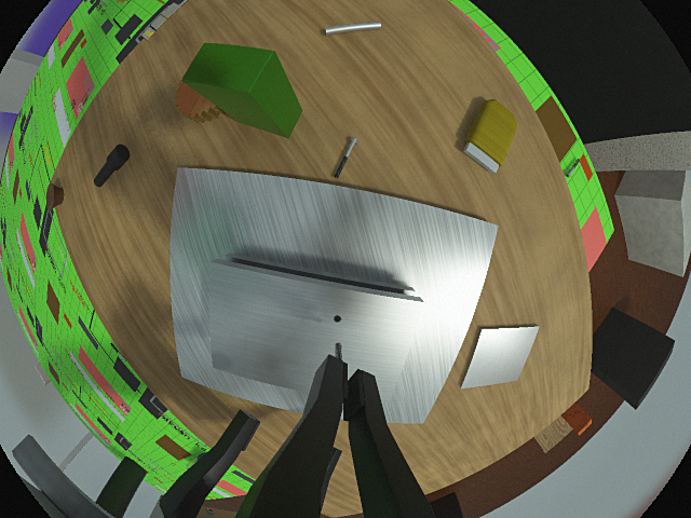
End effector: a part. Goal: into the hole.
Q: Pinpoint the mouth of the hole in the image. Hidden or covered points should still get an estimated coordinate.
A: (337, 319)
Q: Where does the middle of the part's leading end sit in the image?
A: (338, 344)
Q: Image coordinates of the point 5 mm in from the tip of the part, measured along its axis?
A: (338, 352)
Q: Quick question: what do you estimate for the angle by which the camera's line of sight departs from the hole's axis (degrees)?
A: 26.1°
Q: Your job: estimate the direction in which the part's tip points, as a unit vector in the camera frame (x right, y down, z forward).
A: [-0.05, -0.37, 0.93]
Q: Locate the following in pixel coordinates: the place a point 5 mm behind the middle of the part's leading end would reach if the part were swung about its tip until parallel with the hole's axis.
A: (338, 350)
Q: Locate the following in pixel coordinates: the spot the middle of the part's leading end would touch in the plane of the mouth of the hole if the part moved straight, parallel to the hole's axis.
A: (339, 330)
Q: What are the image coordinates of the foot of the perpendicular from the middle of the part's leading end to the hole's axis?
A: (336, 331)
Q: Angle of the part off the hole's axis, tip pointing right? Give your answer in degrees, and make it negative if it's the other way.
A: -3.5
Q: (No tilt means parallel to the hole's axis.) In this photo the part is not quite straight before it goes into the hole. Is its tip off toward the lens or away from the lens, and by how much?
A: Toward the lens, 9.9°
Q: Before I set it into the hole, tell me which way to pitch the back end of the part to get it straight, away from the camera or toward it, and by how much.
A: Toward the camera by 9.9°
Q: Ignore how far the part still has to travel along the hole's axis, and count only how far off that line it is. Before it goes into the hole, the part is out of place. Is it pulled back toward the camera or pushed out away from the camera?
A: Pushed out
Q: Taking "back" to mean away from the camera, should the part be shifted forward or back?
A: forward
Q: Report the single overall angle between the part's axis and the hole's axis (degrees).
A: 10.5°
